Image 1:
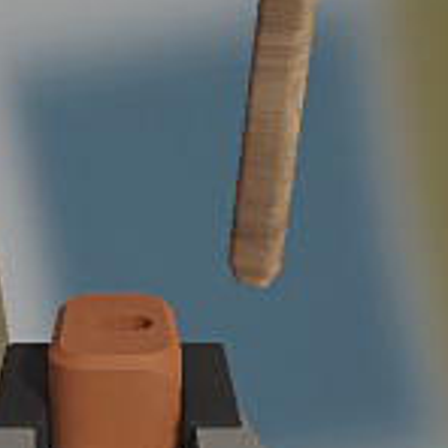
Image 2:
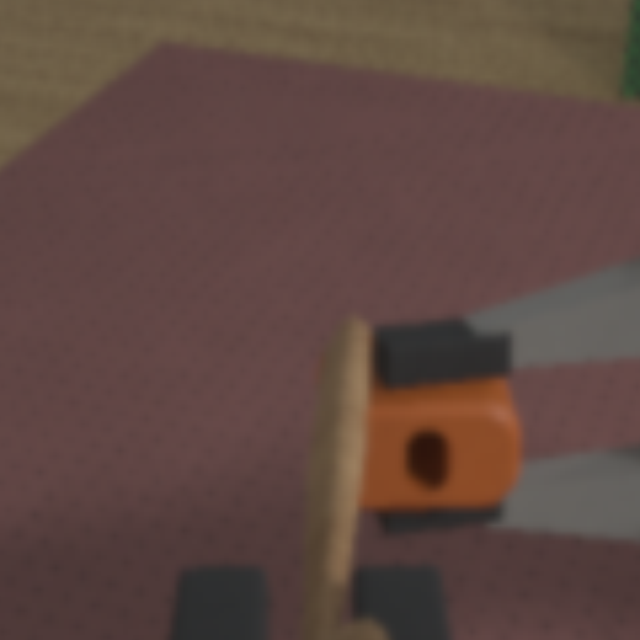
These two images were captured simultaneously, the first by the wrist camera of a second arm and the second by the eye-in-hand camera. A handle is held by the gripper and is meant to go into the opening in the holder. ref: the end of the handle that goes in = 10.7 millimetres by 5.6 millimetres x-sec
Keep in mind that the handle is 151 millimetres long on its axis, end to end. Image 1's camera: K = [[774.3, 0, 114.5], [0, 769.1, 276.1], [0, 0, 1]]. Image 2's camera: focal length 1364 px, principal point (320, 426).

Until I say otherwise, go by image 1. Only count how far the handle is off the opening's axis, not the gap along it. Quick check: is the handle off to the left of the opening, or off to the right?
It's off to the right.

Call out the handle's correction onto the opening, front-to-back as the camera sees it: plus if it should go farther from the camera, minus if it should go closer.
-18 mm

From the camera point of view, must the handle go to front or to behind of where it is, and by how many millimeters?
To front, 18 mm

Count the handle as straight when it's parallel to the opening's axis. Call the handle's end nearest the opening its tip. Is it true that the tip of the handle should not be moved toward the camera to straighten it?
Yes

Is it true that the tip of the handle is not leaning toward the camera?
No

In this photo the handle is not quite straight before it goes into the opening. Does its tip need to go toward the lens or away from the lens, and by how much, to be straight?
Away from the lens, 3.6°

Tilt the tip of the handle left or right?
Right

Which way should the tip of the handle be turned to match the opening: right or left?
Right
